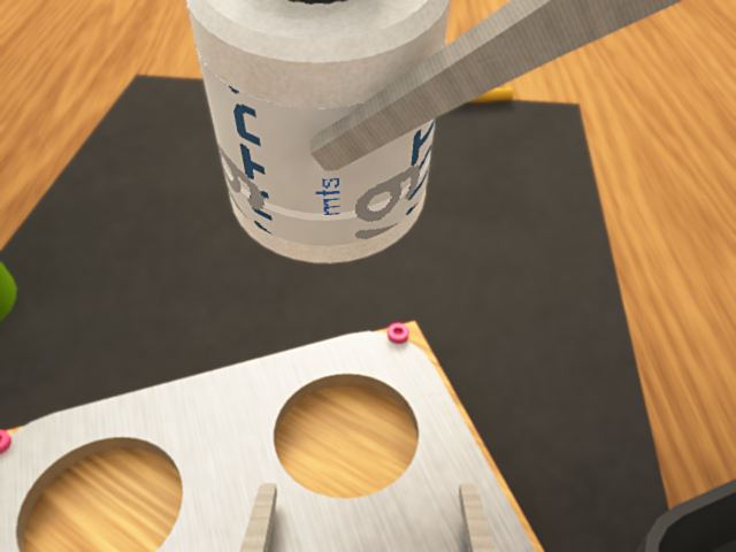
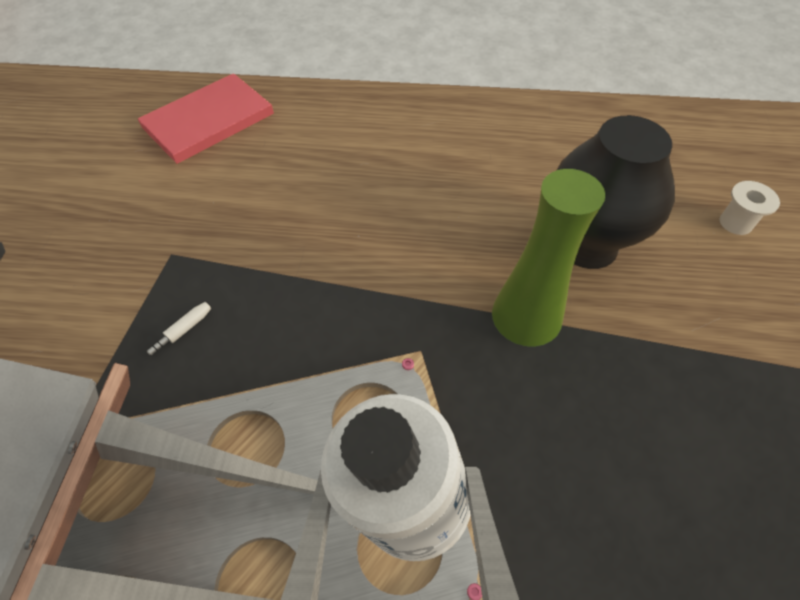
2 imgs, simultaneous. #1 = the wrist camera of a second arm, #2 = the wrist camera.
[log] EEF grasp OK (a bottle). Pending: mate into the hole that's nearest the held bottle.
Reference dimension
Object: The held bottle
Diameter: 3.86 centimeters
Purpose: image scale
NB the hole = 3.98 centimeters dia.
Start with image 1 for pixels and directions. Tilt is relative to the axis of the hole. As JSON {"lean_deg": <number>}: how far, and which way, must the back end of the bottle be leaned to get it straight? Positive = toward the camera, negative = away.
{"lean_deg": -11}
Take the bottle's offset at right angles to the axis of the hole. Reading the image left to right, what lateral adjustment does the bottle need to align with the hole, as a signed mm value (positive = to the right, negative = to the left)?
+3 mm
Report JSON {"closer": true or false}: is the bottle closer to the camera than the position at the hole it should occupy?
{"closer": false}
